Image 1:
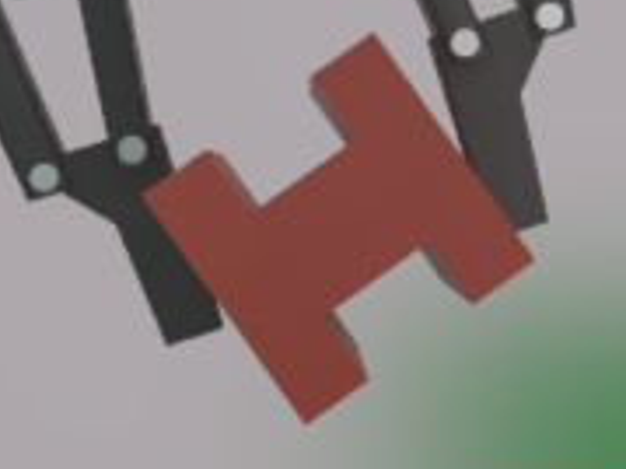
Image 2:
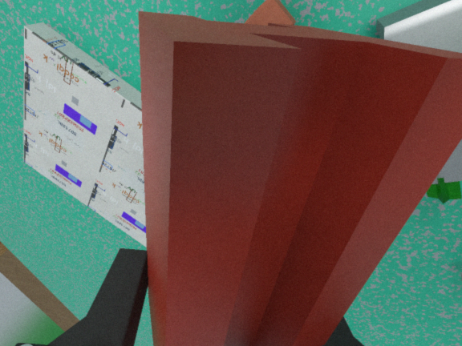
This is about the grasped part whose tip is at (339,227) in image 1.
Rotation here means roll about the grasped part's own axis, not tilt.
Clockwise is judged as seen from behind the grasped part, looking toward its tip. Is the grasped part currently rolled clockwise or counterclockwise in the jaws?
Clockwise
